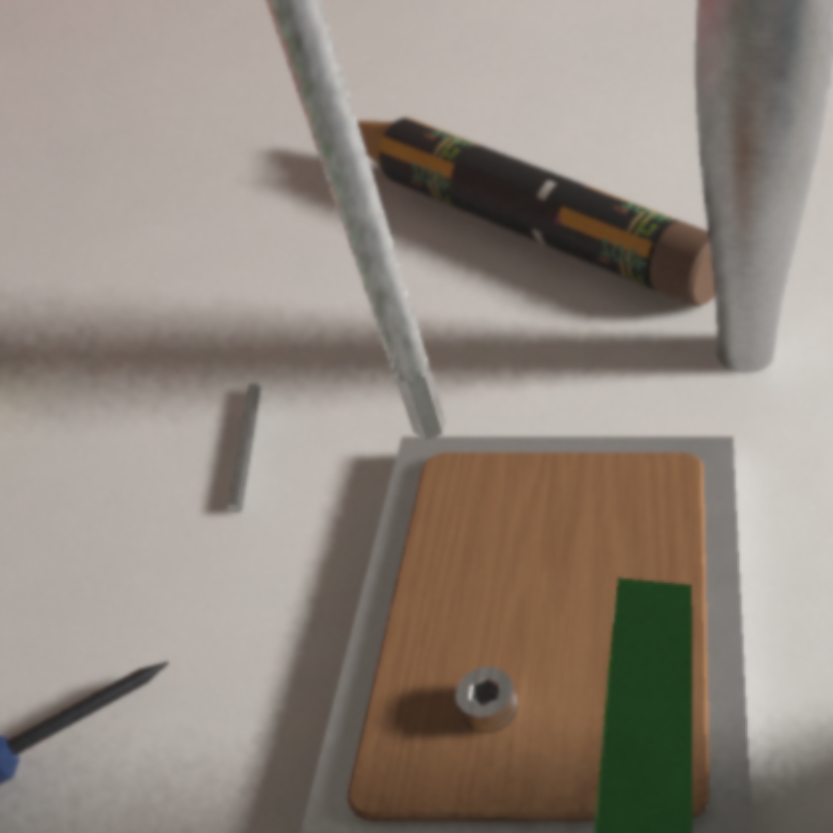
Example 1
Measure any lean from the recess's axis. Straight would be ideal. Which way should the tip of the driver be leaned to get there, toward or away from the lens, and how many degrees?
Toward the lens, 5°

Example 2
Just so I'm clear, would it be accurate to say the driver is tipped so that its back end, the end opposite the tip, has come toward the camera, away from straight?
Yes

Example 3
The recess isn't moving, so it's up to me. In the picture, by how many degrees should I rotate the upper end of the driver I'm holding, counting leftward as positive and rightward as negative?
-2°

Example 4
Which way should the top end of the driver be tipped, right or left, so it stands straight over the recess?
It should be tipped right.

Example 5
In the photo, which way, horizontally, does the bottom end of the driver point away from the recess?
Right

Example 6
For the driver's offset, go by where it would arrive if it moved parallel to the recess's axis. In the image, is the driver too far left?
No

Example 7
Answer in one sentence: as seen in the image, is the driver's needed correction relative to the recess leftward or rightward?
Its needed correction is leftward.

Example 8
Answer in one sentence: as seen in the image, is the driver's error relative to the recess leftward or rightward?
Its error is rightward.
